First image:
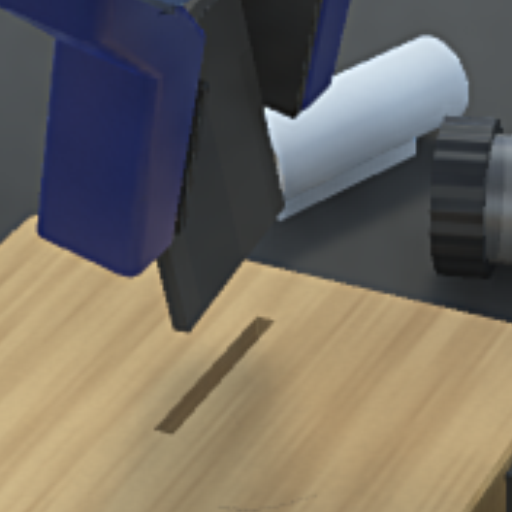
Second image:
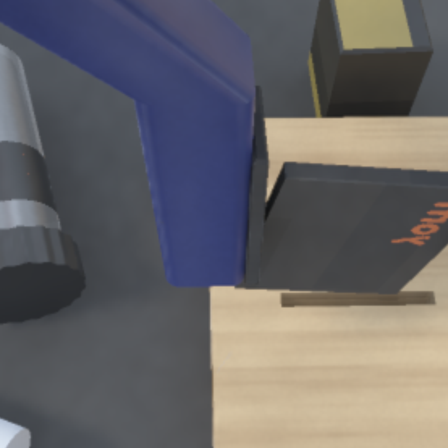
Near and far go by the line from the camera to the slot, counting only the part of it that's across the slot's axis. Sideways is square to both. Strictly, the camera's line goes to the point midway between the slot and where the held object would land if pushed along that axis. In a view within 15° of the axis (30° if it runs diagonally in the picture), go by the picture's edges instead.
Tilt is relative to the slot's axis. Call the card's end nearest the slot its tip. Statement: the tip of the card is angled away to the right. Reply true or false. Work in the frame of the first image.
true
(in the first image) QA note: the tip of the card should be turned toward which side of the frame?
Left
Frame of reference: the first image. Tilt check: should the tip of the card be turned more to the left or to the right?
left
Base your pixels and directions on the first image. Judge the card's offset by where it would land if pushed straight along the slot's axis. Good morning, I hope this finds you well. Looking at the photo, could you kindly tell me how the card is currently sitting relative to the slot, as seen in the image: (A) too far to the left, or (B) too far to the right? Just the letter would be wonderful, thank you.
B
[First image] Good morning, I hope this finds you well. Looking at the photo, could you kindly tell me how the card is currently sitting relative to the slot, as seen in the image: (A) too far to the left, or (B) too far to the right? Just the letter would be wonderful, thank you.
B
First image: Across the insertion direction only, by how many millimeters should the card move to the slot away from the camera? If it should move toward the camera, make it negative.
-7.8 mm
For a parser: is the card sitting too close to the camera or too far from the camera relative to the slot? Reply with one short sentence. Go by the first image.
It is too far from the camera.
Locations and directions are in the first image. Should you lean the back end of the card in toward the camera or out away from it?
away
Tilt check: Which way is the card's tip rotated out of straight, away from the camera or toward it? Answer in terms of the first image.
The tip is rotated 4° away from the camera.
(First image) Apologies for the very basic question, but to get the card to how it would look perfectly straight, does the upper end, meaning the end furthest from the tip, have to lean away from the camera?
Yes
